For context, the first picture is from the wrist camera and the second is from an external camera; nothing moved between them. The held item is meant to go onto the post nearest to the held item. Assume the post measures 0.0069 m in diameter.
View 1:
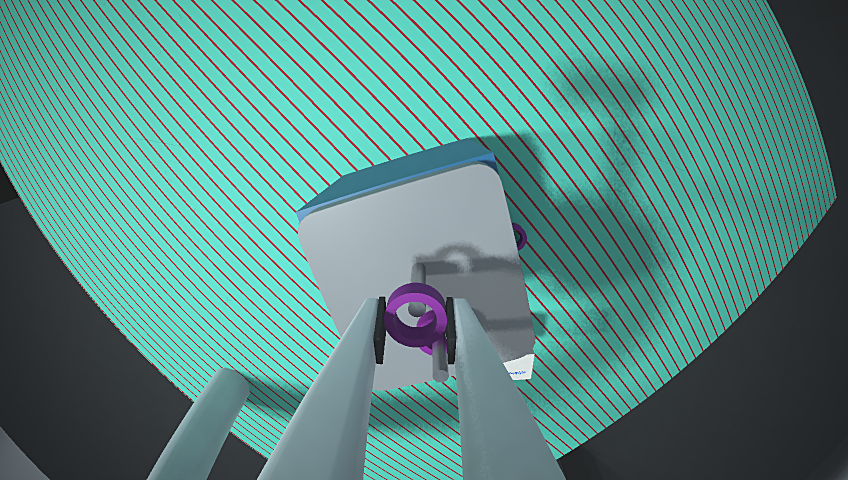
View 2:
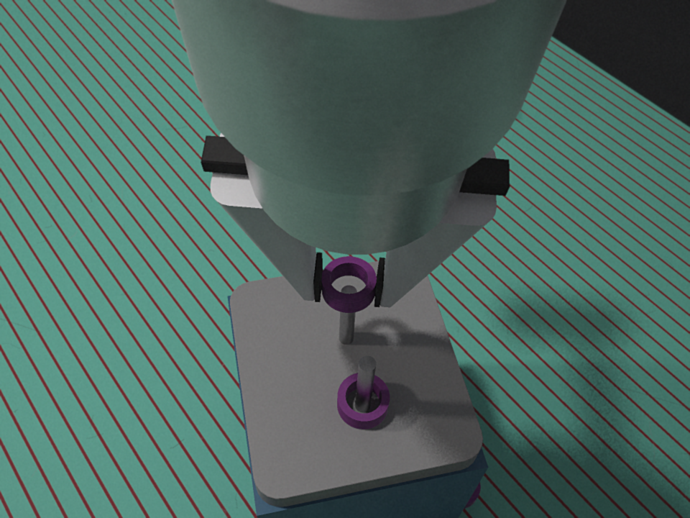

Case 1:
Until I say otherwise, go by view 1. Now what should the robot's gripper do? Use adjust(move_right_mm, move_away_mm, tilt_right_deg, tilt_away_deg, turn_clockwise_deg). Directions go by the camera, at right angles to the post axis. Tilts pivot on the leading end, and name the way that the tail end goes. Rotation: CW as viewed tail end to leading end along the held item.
adjust(0.2, 0.3, 1, 1, 0)
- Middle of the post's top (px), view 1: (416,309)
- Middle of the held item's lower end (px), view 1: (416,309)
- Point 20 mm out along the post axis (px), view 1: (415,338)
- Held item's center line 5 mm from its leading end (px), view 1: (415,315)
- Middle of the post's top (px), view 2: (349,292)
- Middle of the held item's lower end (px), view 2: (348,290)
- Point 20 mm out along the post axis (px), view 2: (350,264)
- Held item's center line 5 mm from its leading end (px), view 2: (348,283)
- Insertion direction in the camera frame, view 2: [-0.03, 0.59, 0.81]
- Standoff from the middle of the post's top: 0.5 mm
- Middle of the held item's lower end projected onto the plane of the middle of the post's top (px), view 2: (348,291)
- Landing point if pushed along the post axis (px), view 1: (416,308)
